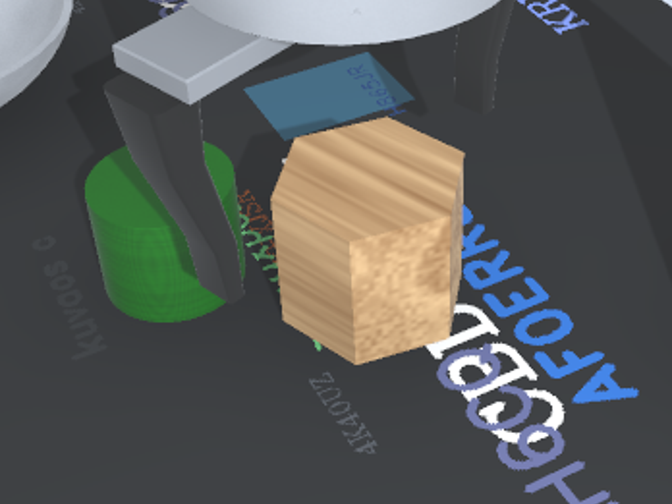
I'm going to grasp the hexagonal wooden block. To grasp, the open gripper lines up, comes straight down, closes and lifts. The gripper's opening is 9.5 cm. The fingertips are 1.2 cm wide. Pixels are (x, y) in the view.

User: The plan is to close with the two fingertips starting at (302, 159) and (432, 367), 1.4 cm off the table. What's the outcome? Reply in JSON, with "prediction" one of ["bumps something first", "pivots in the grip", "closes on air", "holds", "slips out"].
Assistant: {"prediction": "holds"}
